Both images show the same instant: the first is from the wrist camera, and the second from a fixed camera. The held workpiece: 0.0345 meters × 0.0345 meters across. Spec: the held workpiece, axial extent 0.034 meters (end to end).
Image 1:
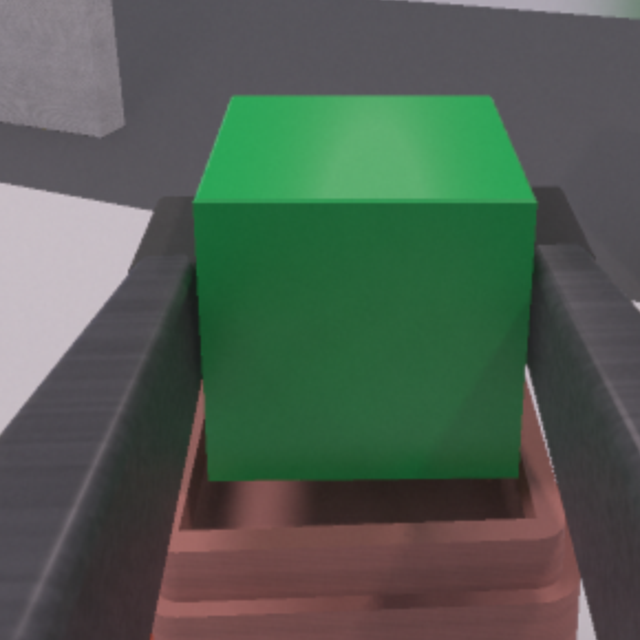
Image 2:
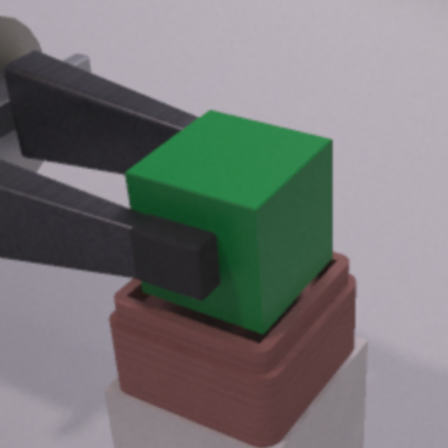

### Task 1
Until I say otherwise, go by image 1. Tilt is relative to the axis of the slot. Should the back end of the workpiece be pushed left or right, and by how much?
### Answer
Left, 1.6°
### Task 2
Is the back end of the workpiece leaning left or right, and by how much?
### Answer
Right, 1.6°
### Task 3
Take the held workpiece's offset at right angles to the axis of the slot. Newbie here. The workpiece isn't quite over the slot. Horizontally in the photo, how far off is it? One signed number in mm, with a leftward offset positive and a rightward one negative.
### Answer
-1 mm
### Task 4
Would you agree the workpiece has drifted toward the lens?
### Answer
No
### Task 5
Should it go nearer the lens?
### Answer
Yes
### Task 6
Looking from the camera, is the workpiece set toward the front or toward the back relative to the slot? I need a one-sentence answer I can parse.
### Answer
It is set toward the back.
